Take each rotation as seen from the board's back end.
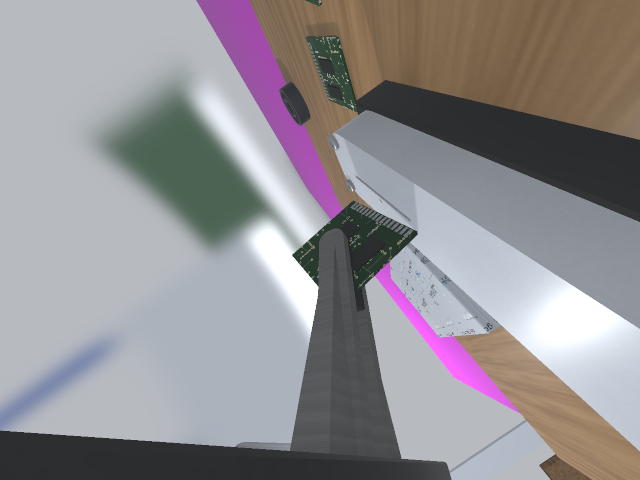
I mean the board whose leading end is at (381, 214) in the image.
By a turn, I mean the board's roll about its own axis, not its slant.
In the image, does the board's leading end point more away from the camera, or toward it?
away

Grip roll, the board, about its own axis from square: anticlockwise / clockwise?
clockwise

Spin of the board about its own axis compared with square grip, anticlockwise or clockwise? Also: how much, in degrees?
3.1° clockwise
